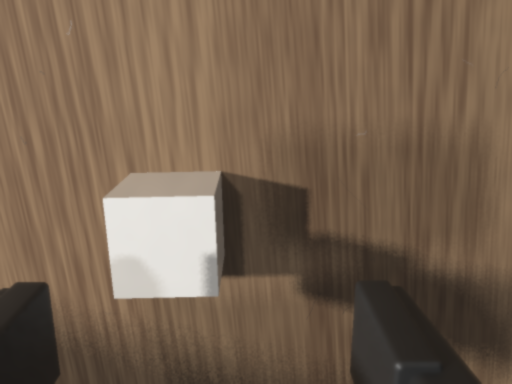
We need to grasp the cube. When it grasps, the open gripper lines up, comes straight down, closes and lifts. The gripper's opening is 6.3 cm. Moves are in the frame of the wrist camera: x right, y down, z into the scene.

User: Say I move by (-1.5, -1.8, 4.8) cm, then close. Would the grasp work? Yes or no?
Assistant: Yes
